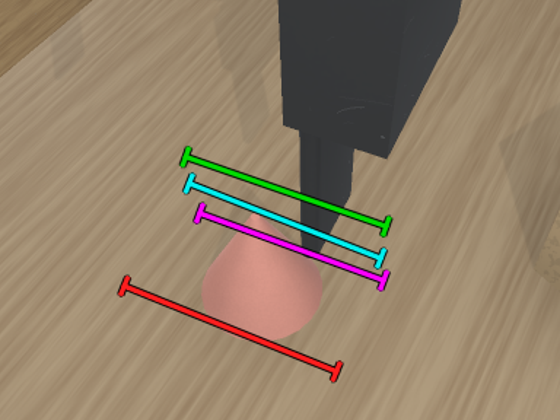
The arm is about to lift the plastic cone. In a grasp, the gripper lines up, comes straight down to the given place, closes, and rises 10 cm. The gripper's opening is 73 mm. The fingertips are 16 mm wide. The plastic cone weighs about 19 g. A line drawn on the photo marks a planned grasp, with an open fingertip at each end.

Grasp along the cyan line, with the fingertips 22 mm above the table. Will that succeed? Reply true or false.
false
